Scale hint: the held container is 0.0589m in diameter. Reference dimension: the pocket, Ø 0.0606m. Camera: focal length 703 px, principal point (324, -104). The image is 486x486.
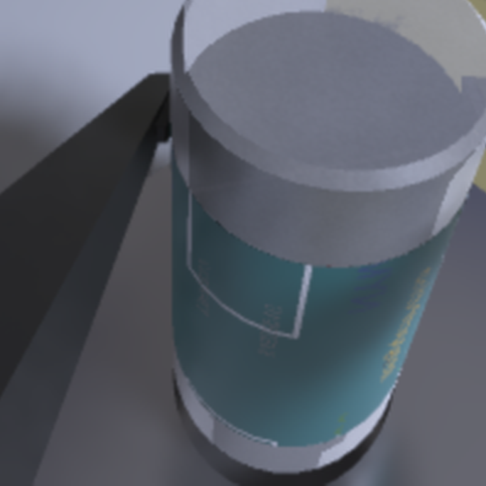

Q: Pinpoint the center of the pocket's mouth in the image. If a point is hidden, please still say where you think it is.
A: (285, 356)

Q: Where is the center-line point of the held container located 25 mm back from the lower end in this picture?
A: (295, 288)

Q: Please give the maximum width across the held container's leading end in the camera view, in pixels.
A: 227 px

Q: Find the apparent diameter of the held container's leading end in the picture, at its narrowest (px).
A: 207 px

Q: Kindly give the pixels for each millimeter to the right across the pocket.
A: 3.6

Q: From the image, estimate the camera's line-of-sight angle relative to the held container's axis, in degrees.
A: 24.5°

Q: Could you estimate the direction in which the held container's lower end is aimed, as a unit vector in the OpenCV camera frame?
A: [-0.12, 0.83, 0.55]

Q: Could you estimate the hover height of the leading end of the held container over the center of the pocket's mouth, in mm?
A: 12.2 mm

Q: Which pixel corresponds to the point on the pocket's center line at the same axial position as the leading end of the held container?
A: (286, 334)

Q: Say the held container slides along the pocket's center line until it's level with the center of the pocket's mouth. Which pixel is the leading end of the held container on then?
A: (285, 359)

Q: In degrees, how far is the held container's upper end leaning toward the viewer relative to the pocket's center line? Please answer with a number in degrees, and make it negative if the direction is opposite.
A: -0.2

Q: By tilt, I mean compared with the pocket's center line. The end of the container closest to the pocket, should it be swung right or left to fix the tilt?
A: It should be swung right.

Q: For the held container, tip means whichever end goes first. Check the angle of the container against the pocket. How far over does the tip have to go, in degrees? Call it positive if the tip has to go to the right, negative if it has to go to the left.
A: +3.2°
